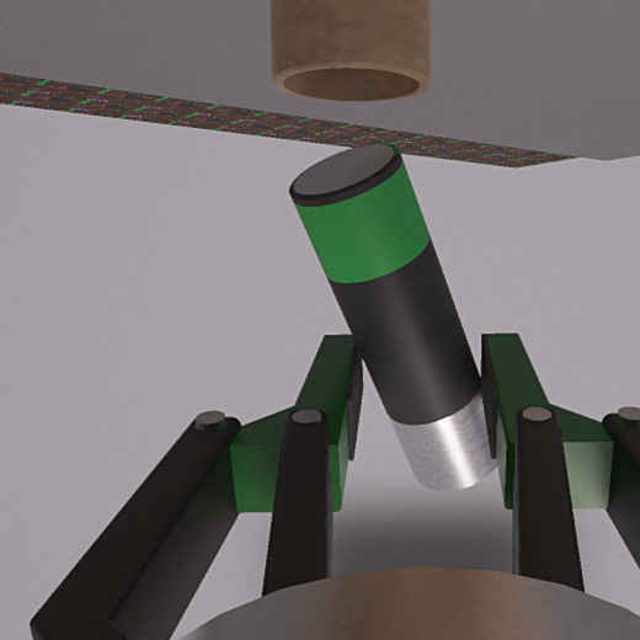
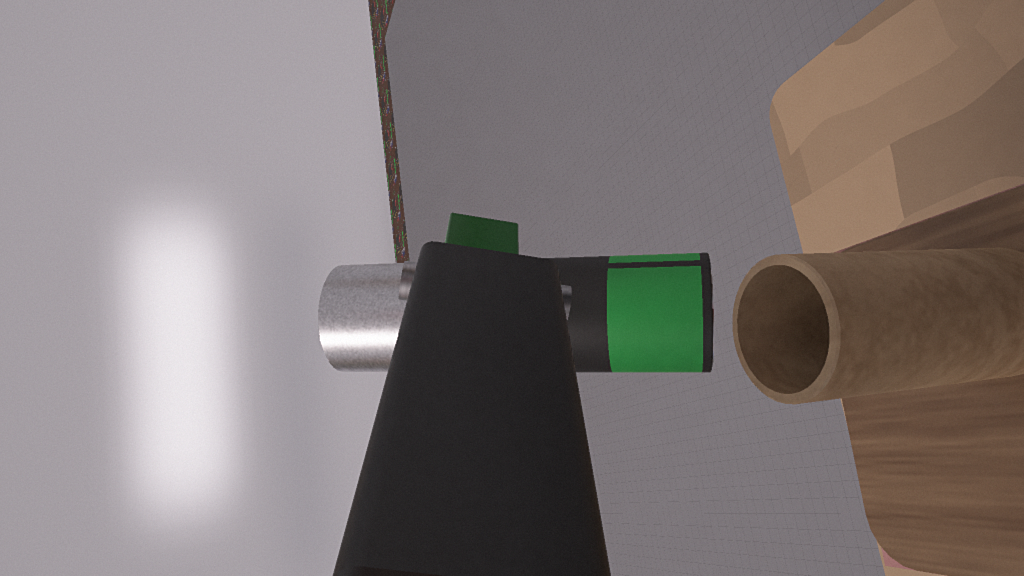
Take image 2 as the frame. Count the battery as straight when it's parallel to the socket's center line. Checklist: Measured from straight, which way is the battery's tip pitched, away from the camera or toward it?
The tip is pitched 34° toward the camera.
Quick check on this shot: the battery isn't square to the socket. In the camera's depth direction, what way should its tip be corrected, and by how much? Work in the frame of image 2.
Away from the camera, 34°
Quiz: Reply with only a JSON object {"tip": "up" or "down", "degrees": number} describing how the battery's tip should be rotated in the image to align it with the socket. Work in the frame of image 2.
{"tip": "up", "degrees": 4}
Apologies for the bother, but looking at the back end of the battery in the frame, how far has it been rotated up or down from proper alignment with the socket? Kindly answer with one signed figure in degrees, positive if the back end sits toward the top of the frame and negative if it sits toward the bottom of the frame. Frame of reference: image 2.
+4°
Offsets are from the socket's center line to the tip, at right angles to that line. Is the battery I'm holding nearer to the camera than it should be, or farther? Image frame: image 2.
It's farther than it should be.
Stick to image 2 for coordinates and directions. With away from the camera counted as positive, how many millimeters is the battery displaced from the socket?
1 mm
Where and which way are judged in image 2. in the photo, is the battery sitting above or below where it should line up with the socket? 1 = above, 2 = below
1
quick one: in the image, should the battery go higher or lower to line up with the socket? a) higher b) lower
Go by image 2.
b
